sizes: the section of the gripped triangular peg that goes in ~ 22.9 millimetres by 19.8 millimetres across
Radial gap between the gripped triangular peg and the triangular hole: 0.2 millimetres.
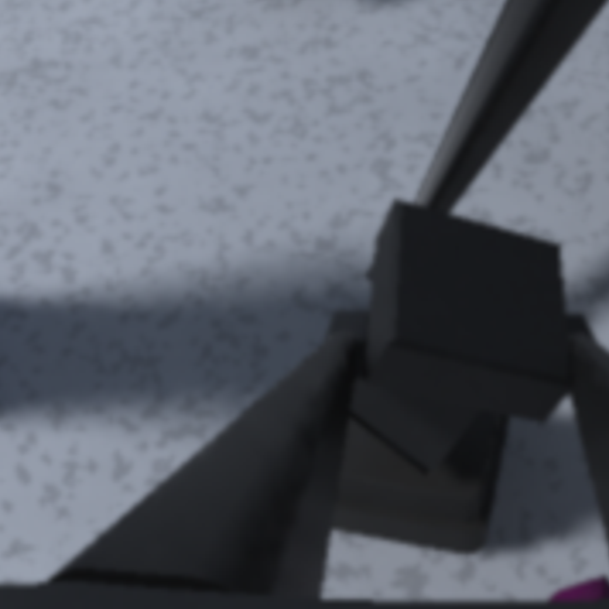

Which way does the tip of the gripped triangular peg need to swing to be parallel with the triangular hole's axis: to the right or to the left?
Right

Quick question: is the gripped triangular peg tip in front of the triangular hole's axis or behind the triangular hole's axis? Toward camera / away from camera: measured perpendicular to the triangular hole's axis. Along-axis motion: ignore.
In front

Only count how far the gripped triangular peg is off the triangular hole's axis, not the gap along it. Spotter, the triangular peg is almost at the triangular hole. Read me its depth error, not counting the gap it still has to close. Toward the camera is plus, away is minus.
+4.0 mm

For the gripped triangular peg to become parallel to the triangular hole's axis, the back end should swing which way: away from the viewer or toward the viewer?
Away

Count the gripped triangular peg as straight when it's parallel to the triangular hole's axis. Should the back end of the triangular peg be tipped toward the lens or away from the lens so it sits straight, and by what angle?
Away from the lens, 3.9°

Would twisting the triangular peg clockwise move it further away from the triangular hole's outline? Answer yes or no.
No

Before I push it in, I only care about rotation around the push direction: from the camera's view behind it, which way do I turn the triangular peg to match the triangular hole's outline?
Clockwise
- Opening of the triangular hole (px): (406, 418)
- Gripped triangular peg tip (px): (401, 413)
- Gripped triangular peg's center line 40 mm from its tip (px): (483, 286)
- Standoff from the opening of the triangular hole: 7.2 mm
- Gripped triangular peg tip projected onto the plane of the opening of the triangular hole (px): (401, 434)
